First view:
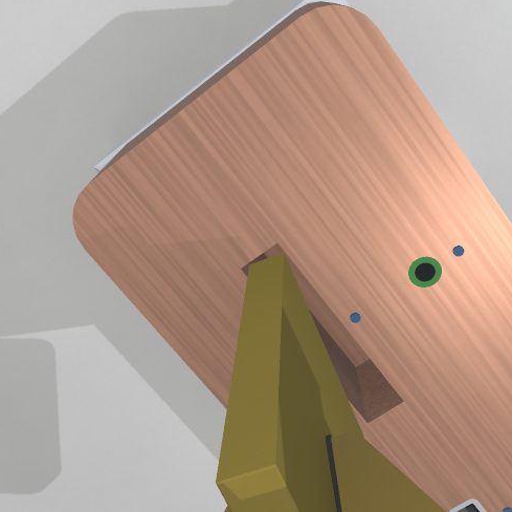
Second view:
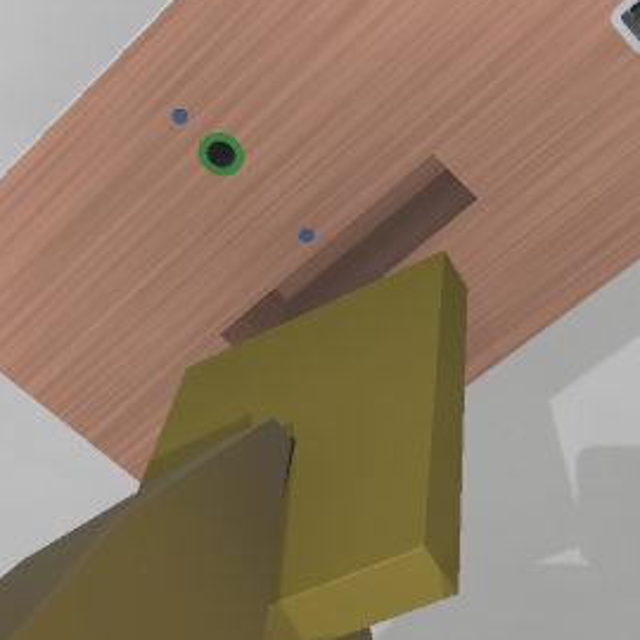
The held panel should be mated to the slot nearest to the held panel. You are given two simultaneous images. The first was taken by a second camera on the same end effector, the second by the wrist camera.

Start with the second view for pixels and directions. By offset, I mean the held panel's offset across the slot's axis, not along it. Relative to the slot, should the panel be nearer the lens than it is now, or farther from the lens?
Nearer

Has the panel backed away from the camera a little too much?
Yes

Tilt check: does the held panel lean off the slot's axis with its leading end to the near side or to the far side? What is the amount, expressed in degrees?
1.0 degrees to the near side

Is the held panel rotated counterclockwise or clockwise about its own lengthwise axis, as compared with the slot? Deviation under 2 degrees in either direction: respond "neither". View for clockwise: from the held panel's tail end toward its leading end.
Clockwise
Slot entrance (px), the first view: [324, 337]
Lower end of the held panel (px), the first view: [309, 353]
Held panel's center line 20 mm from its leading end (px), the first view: [311, 420]
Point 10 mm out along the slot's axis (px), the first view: [328, 363]
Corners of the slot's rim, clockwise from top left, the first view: [240, 268], [277, 242], [404, 401], [367, 423]
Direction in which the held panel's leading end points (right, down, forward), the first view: [0.06, -0.34, 0.94]
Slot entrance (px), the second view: [343, 269]
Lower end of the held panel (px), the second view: [323, 328]
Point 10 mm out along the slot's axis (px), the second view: [333, 305]
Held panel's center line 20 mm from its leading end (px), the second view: [303, 418]
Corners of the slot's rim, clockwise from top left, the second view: [219, 334], [433, 153], [477, 199], [263, 373]
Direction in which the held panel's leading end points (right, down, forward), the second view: [0.03, -0.51, 0.86]
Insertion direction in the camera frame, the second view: [0.05, -0.49, 0.87]
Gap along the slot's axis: 9.8 mm
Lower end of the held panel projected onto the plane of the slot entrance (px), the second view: [333, 292]
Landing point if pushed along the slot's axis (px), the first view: [306, 328]
